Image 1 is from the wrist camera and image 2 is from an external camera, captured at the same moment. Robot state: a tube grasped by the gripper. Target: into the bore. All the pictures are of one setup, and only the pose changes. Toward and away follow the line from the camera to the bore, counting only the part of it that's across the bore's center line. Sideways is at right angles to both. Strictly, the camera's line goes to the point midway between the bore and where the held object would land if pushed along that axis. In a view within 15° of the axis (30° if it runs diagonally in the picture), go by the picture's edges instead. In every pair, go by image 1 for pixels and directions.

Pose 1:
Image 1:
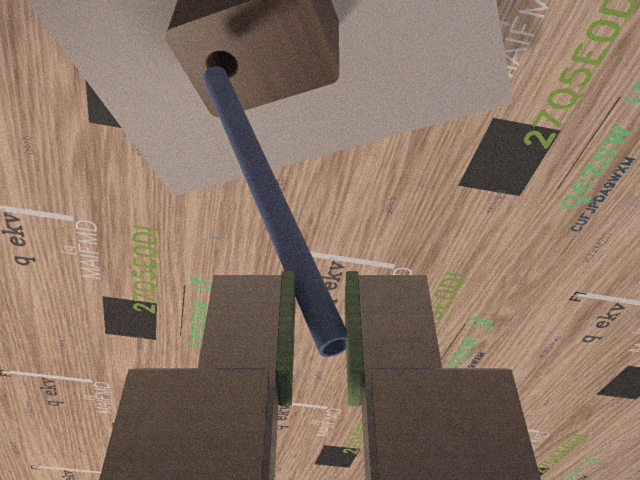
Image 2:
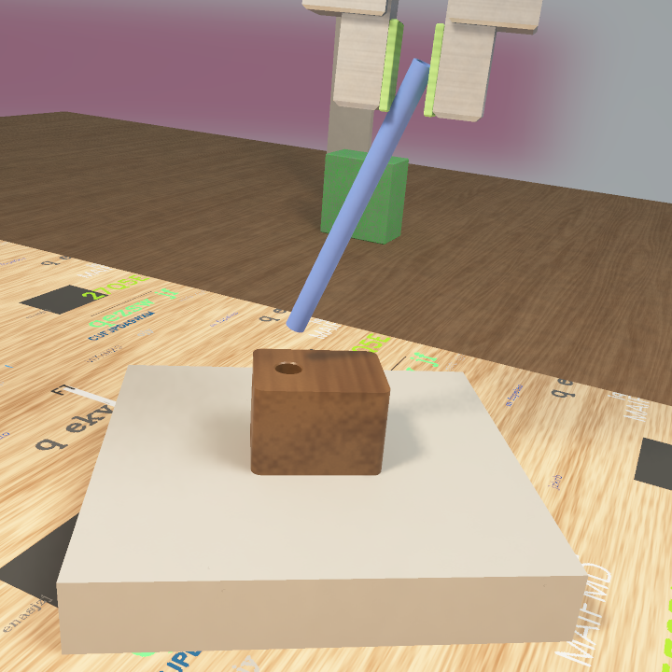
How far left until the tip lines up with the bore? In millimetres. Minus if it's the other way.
-1
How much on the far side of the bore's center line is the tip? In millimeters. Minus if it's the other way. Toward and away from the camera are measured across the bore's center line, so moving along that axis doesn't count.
-4
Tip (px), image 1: (215, 77)
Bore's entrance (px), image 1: (222, 65)

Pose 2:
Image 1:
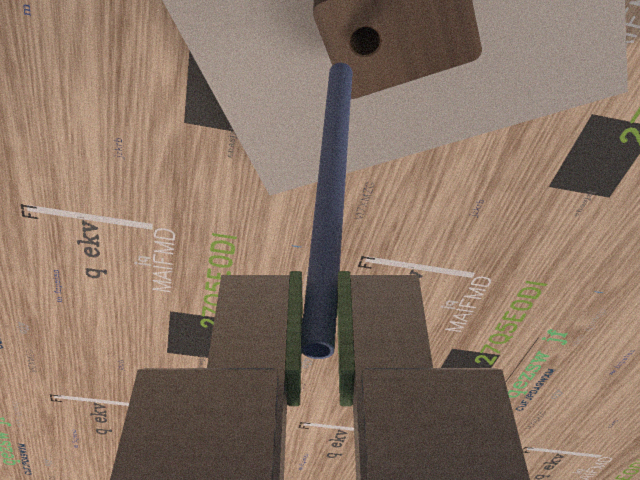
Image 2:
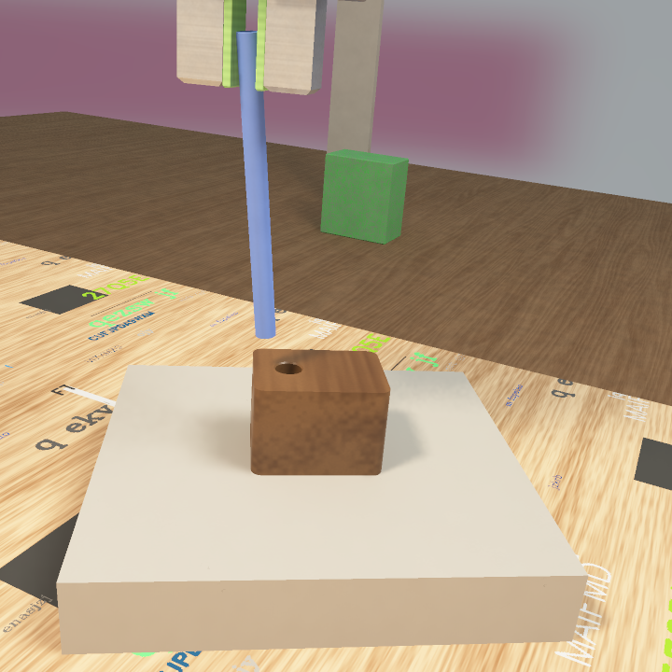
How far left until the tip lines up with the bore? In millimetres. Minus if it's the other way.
-8
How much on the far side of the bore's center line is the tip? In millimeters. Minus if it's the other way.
3
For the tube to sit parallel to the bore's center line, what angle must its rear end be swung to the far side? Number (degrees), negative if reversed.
-4.1
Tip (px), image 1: (340, 72)
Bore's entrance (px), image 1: (365, 41)

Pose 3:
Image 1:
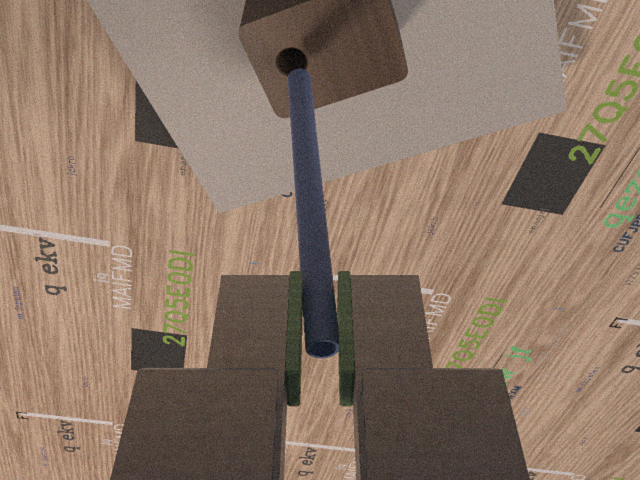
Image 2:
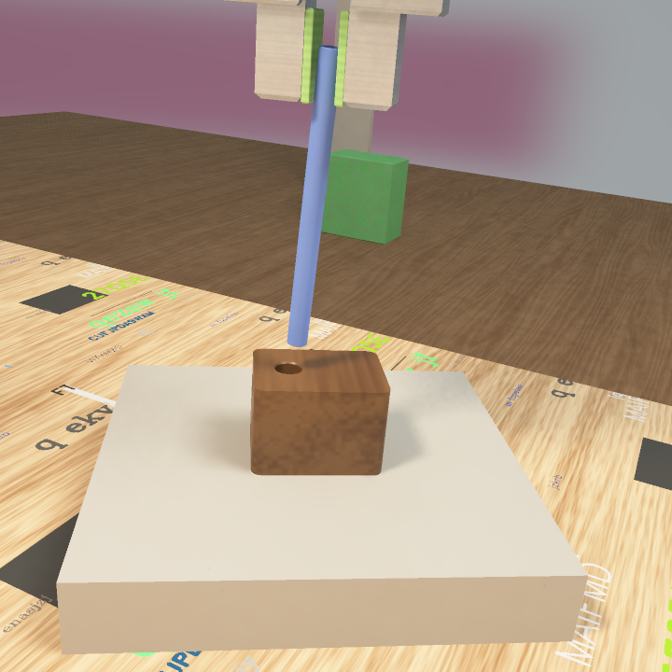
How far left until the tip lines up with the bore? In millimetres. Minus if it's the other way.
2
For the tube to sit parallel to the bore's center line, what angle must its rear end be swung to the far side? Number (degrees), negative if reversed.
-4.1
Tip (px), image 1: (299, 78)
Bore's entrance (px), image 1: (292, 62)

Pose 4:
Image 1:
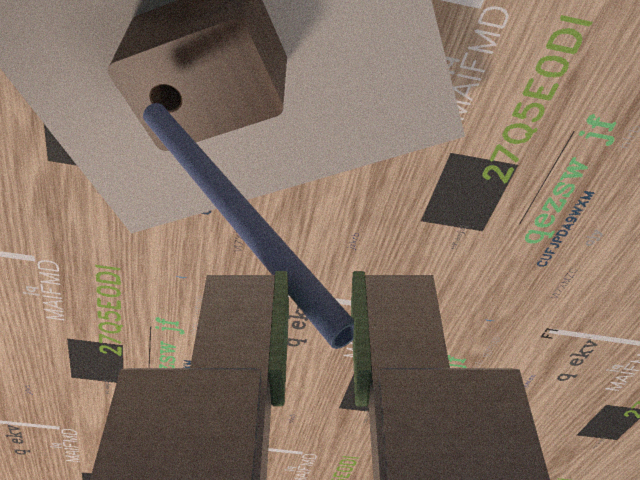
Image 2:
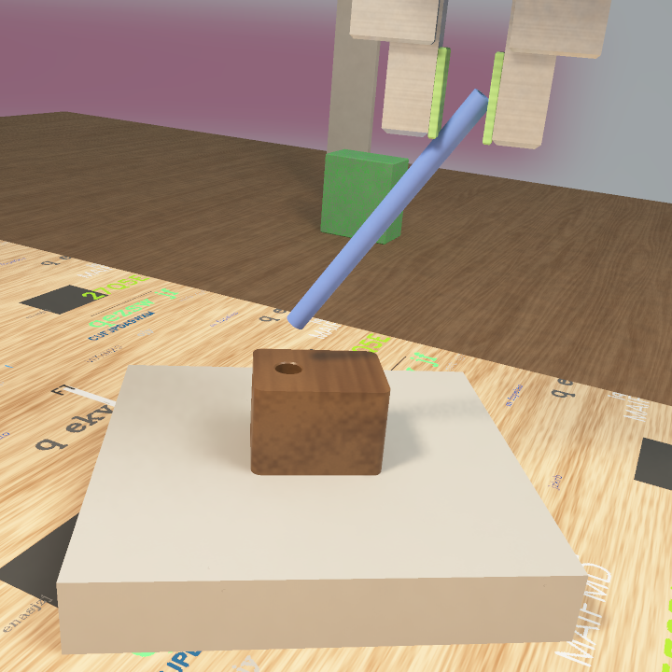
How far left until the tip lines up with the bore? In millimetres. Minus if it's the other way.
-2
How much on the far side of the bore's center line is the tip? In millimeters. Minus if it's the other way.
-4
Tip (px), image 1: (154, 114)
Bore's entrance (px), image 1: (165, 98)
